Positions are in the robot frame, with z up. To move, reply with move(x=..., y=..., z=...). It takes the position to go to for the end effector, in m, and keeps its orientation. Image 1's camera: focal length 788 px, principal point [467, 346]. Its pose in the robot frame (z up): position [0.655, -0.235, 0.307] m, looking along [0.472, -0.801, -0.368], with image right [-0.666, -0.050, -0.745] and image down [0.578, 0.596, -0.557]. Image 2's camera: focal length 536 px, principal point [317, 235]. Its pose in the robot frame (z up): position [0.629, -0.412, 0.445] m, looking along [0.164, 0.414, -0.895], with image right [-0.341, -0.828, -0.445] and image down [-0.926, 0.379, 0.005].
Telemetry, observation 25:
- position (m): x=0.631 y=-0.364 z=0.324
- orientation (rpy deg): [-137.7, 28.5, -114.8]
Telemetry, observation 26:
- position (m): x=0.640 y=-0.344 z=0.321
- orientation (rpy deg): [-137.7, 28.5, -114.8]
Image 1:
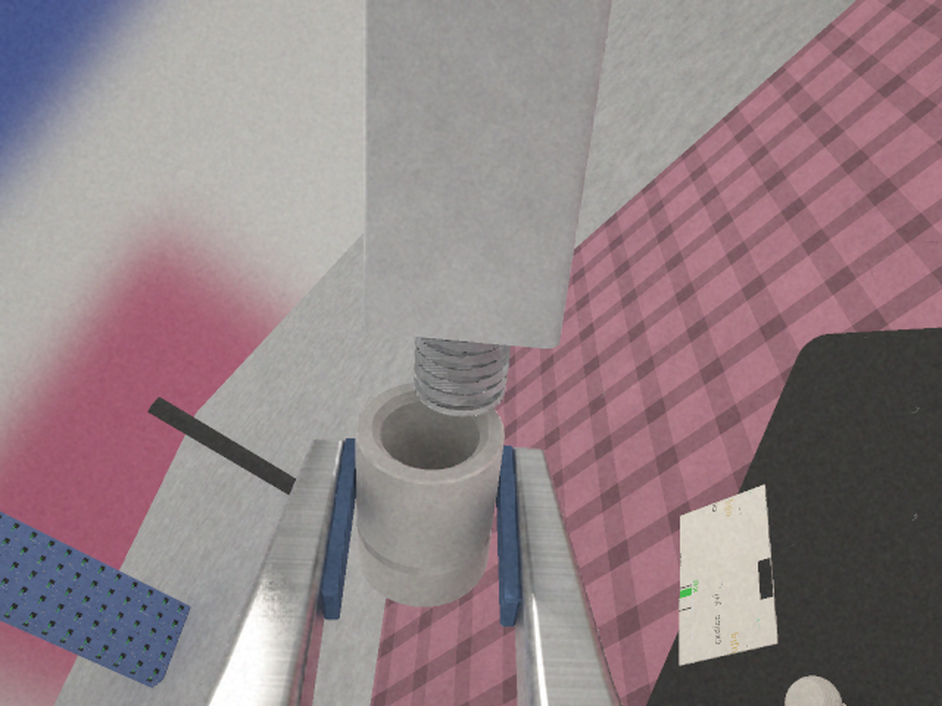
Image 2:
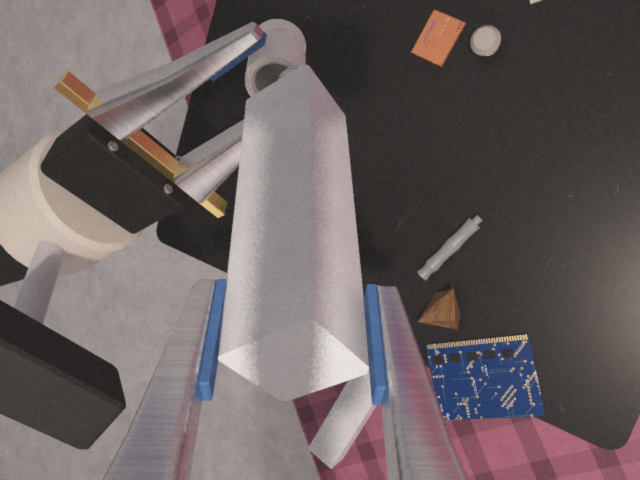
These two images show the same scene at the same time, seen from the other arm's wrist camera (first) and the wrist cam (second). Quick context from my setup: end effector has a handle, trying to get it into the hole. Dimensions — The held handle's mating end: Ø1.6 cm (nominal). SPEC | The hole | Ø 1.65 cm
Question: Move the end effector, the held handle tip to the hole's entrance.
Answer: move(x=0.644, y=-0.336, z=0.323)
